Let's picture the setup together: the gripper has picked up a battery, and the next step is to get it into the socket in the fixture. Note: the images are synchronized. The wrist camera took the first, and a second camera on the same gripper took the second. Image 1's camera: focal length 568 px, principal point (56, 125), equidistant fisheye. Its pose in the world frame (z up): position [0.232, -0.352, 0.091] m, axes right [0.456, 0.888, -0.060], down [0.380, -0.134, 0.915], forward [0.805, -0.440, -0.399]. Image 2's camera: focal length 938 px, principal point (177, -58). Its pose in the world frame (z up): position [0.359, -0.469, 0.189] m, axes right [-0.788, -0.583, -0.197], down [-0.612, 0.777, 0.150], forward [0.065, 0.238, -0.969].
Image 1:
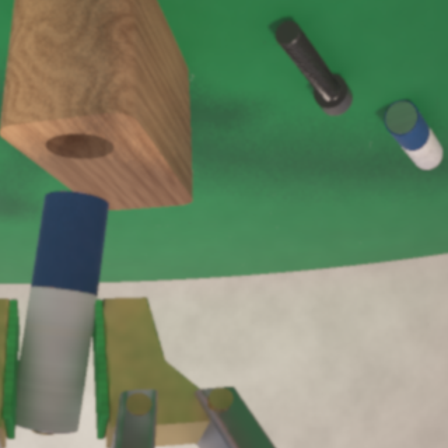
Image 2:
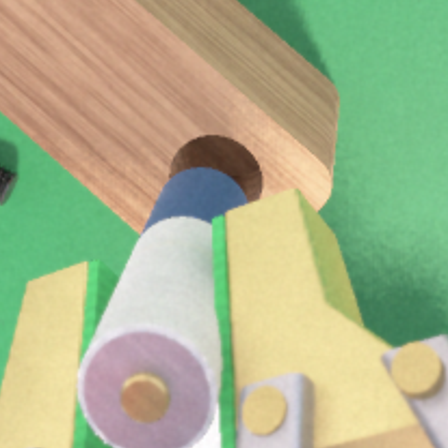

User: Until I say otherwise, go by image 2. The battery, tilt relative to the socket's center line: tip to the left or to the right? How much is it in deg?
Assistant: left, 2°

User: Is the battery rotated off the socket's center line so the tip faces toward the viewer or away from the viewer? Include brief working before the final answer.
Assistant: Tip at (202, 212)
50 mm back along its center line: (146, 394)
If it were straight, that would be at (118, 424)
The difference has a component of 38.3 px toward the viewer
At about 8.68 px/mm, that's 38.3 / 8.68 = 4.4 mm
Its rear end leans asin(4.4 / 50) = 5° that way, so its tip points away from the viewer
=> away

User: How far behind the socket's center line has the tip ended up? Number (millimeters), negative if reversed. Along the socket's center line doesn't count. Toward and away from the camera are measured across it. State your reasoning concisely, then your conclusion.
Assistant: Image 2: tip at (202, 212), socket at (215, 179)
Image 1: tip at (77, 199), socket at (79, 147)
Let g be the gap along the axis, d the offset away from image 2's camera, and s the offset to the right in image 2
s ≈ 0.0 mm
In image 2 it looks 5.2 mm out along the axis: 0.42 g + 0.91 d = 5.2
In image 1 it looks 11.4 mm out along the axis: 0.93 g - 0.25 d - 0.27 s = 11.4
Solving: g = 12.3 mm, d = 0.1 mm
=> 0.1
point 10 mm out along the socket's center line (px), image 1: (77, 189)
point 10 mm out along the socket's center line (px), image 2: (205, 205)
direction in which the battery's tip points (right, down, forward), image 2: [0.14, -0.08, 0.99]
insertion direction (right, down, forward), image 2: [0.20, -0.15, 0.97]
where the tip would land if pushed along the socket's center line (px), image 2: (215, 180)
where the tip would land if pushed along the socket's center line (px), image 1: (79, 146)
